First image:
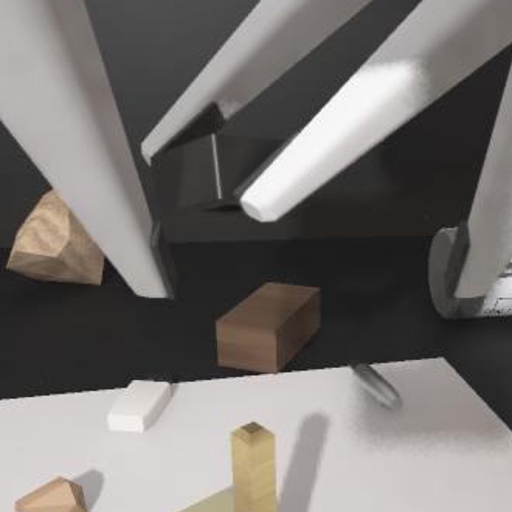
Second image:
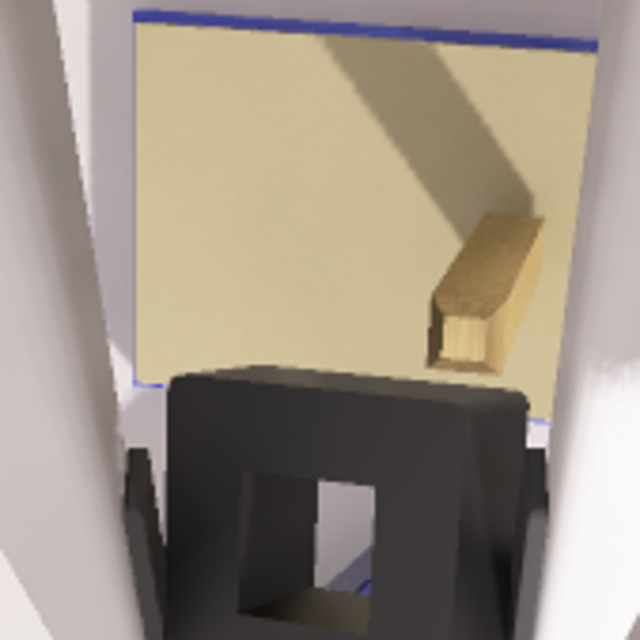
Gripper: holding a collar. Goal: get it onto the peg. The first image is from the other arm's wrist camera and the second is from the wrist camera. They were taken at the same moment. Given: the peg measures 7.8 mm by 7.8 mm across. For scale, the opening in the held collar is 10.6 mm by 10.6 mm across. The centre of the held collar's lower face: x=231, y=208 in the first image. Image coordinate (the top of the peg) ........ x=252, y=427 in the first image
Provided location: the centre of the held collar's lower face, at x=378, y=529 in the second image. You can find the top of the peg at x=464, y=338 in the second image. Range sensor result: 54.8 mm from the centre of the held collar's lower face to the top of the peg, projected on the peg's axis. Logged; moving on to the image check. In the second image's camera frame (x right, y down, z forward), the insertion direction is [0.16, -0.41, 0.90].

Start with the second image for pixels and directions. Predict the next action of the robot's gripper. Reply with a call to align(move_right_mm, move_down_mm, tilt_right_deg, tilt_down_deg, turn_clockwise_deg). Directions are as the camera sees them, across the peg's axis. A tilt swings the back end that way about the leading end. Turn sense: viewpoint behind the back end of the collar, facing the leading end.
align(0.4, -2.9, 17, 9, 3)

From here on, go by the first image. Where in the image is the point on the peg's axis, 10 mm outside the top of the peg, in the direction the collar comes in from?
x=250, y=391

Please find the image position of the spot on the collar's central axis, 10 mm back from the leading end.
x=226, y=161

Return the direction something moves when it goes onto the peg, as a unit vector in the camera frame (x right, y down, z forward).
[0.00, 0.93, 0.38]

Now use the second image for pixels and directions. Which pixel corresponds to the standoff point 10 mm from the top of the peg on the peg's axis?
x=452, y=360

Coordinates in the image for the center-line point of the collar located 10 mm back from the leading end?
x=319, y=547

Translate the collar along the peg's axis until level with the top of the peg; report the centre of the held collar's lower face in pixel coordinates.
x=460, y=366

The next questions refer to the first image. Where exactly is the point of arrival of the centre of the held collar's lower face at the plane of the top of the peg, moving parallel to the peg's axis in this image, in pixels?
x=242, y=431

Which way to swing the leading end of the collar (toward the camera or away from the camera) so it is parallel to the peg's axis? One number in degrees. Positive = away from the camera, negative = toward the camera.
18

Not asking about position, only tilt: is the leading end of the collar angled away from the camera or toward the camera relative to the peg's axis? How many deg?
18 deg toward
